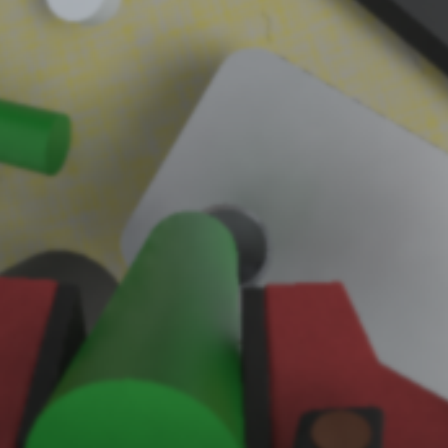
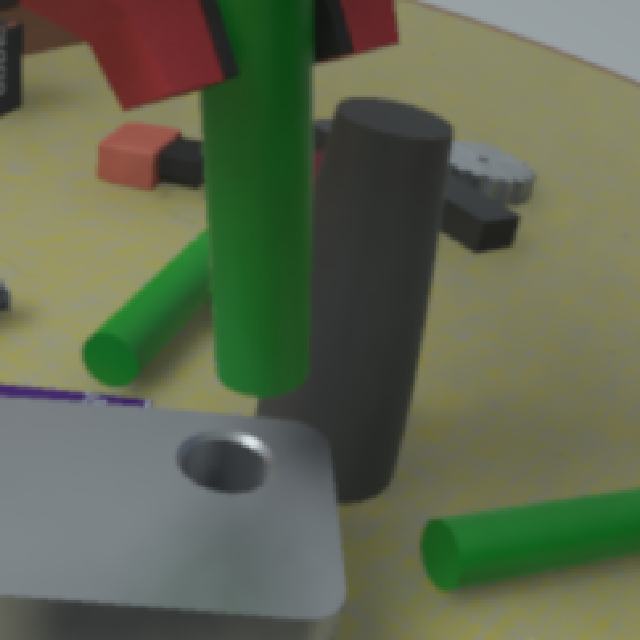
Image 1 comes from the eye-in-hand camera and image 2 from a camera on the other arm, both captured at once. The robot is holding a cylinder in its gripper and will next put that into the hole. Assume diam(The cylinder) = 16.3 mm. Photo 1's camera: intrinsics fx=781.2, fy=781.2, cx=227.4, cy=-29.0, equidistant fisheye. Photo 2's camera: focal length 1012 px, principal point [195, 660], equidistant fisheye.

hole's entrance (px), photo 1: [226, 249]
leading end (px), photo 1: [190, 255]
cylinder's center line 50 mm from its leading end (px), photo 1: [168, 342]
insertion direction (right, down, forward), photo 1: [0.17, 0.16, 0.97]
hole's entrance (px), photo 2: [226, 460]
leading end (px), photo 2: [262, 368]
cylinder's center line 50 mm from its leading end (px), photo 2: [256, 103]
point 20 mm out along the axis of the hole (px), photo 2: [239, 373]
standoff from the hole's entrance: 22 mm
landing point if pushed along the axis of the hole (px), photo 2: [246, 467]
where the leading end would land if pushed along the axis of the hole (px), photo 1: [214, 234]

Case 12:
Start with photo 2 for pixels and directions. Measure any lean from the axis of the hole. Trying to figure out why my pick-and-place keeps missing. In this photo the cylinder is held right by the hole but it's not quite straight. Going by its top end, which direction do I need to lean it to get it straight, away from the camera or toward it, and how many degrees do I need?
Away from the camera, 6°

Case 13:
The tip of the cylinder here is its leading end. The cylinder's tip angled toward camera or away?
away

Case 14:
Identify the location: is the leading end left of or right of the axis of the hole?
right

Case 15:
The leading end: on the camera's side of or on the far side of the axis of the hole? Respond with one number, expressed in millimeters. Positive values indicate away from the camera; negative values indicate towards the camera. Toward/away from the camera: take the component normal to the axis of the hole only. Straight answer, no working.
-1

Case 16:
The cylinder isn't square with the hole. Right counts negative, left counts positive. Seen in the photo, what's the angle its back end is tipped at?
8°
